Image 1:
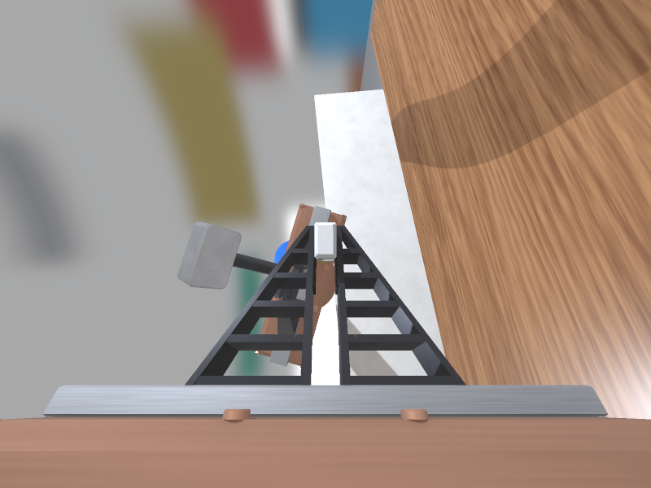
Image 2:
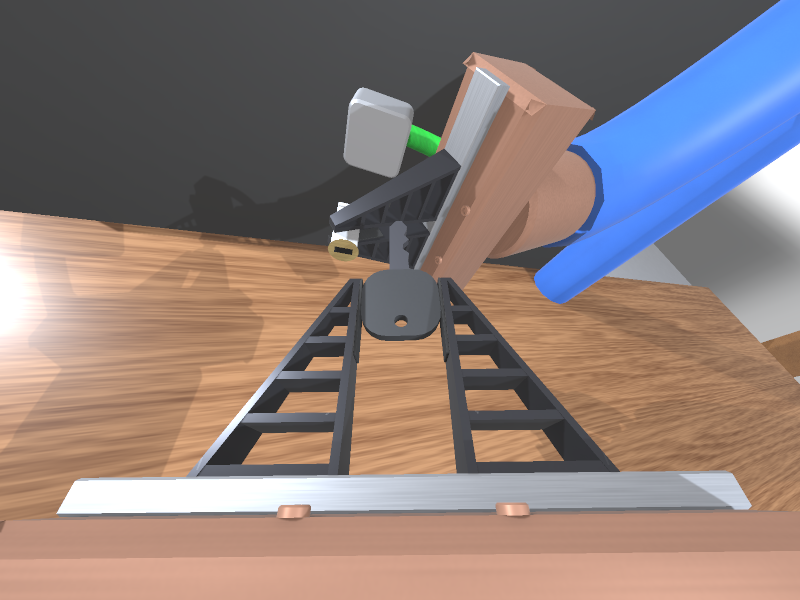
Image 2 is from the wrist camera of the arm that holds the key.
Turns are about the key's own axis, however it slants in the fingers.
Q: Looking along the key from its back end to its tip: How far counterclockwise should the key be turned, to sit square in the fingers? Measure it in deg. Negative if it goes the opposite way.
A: 0
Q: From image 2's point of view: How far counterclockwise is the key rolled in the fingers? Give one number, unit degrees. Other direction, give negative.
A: 0
